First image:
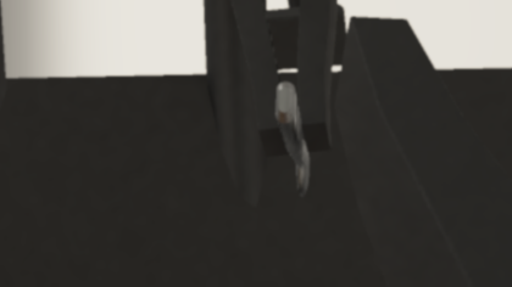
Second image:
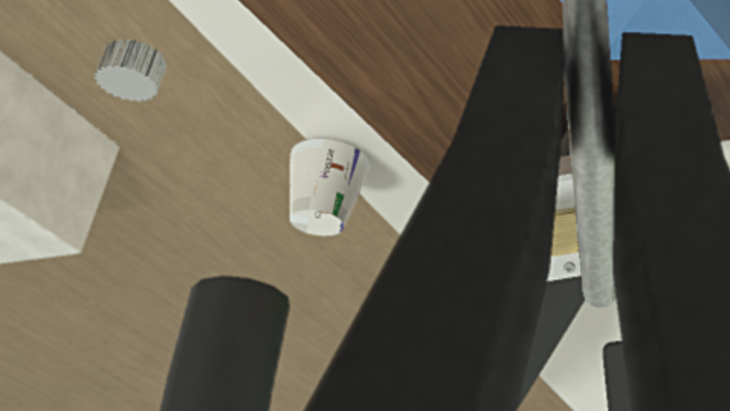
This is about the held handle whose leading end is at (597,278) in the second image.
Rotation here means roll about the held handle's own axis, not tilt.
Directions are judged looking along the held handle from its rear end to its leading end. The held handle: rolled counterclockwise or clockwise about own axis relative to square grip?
counterclockwise

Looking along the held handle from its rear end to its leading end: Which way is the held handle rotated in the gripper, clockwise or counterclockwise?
counterclockwise

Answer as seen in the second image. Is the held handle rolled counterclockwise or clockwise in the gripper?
counterclockwise

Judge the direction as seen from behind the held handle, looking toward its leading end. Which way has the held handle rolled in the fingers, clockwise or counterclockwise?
counterclockwise
